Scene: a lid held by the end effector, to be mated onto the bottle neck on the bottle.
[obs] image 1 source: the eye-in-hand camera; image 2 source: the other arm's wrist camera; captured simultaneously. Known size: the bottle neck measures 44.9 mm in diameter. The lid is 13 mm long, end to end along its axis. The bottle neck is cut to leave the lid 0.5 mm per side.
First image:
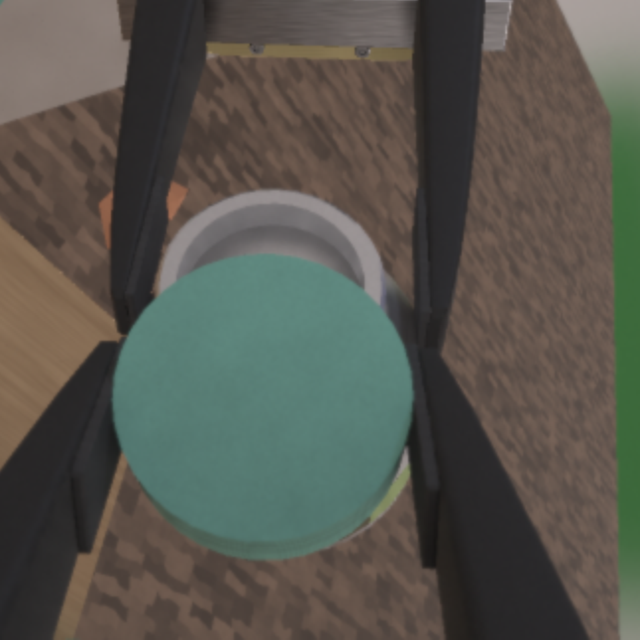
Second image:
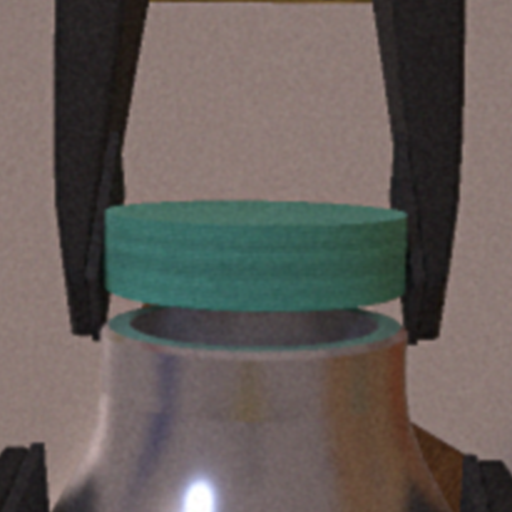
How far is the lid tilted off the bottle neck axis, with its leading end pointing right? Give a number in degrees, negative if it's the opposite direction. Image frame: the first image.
0
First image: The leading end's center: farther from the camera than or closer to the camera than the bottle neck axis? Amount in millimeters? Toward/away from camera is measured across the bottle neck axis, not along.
26 mm closer
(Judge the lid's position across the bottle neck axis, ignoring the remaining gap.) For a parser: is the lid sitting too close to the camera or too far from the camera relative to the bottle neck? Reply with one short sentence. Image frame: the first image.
It is too close to the camera.
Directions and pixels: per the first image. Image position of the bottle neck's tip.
[269, 283]
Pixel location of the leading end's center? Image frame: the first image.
[264, 412]
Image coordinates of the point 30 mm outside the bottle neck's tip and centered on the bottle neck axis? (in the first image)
[262, 201]
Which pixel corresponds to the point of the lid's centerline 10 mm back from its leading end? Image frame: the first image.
[261, 392]
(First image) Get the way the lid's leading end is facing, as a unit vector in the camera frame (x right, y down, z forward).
[0.09, 0.56, 0.83]
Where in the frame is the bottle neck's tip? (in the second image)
[254, 322]
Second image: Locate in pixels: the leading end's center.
[254, 288]
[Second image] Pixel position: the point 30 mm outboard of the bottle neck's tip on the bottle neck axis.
[255, 118]
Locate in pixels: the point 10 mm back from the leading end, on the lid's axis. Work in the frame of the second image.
[255, 229]
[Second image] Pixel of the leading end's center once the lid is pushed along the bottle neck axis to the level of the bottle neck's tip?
[254, 295]
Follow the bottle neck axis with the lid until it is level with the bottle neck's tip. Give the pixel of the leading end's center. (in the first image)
[265, 415]
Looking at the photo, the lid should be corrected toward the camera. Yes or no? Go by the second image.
Yes
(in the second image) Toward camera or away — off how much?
26 mm away from the camera.
